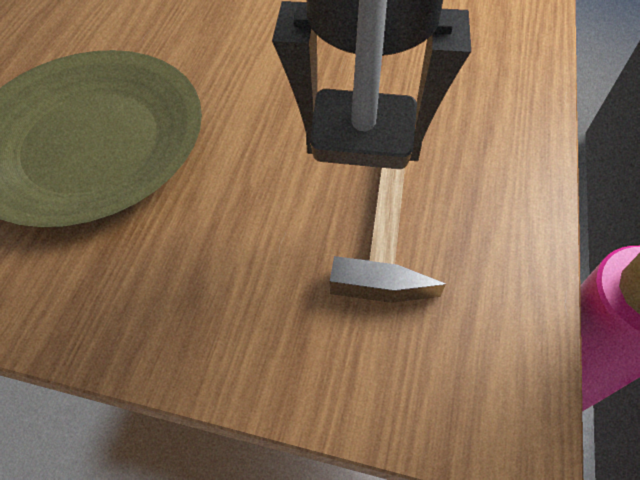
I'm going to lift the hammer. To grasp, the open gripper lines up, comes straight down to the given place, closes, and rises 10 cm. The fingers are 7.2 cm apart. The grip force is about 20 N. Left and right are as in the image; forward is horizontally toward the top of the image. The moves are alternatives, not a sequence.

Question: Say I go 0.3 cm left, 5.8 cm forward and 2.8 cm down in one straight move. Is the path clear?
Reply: Yes.

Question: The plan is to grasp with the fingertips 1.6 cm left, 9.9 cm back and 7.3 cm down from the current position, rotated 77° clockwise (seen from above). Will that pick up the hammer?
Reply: Yes.

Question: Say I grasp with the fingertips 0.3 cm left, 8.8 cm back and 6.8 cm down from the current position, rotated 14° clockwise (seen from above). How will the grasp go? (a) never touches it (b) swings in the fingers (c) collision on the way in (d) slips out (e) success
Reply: c
